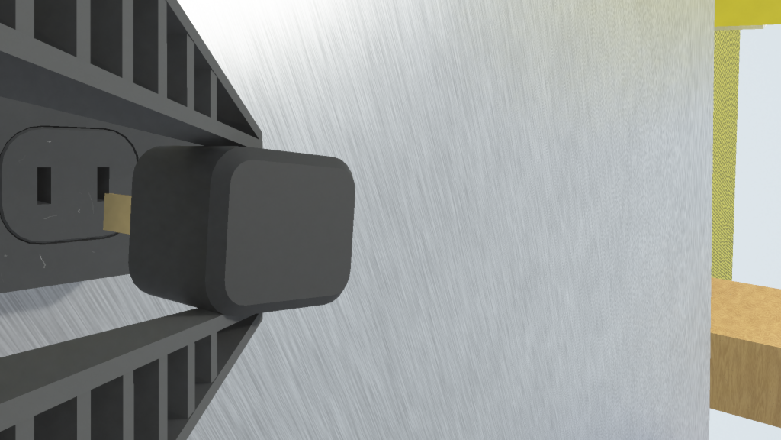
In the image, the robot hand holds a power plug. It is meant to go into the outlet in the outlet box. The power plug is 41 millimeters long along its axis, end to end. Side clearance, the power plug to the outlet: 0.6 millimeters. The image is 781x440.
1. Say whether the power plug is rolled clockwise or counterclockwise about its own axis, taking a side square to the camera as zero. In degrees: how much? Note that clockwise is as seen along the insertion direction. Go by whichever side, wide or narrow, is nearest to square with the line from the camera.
6 deg counterclockwise

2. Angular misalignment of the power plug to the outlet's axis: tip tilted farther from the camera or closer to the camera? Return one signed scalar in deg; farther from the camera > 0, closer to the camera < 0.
3

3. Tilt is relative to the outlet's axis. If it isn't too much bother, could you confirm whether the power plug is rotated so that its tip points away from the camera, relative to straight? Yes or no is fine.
Yes

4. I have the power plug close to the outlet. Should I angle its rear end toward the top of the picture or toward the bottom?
Bottom

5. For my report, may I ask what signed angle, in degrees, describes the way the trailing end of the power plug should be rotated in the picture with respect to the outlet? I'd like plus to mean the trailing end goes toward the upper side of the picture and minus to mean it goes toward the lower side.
-3°

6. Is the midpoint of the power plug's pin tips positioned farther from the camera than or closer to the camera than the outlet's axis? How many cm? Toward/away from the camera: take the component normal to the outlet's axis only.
0.3 cm closer

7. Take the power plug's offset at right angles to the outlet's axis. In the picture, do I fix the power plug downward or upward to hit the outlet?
Fix it upward in the picture.

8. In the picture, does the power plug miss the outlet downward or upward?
It misses downward in the picture.

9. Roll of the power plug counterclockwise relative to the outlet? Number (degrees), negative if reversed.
-4

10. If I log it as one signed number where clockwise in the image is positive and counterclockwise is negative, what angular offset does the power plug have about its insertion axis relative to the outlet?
4°
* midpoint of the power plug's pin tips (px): [140, 212]
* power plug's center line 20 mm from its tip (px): [206, 220]
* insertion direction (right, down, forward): [-0.80, -0.13, 0.59]
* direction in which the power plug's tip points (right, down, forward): [-0.77, -0.08, 0.63]
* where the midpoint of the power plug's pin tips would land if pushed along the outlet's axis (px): [59, 194]
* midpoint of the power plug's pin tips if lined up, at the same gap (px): [157, 201]
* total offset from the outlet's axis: 0.4 cm
